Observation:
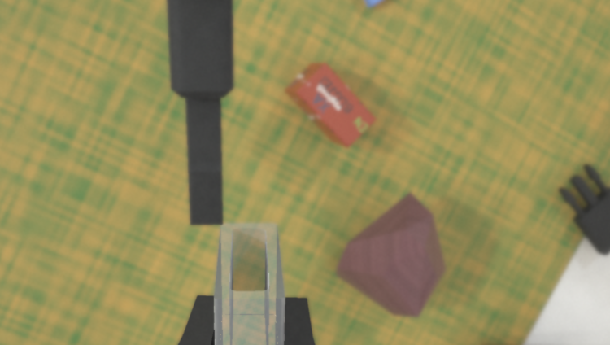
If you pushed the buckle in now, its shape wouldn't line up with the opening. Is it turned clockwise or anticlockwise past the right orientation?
It's turned anticlockwise past it.

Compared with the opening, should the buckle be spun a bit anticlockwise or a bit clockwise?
clockwise

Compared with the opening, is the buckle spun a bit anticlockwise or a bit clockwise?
anticlockwise

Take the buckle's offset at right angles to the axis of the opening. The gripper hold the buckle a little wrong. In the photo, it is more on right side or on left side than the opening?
Left side

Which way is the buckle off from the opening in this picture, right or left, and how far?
Left, 5.8 mm

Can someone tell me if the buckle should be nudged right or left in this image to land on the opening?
It should be nudged right.

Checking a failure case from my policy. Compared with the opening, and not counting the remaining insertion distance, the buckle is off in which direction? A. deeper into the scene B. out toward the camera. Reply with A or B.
B

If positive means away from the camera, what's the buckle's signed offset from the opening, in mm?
-3.9 mm
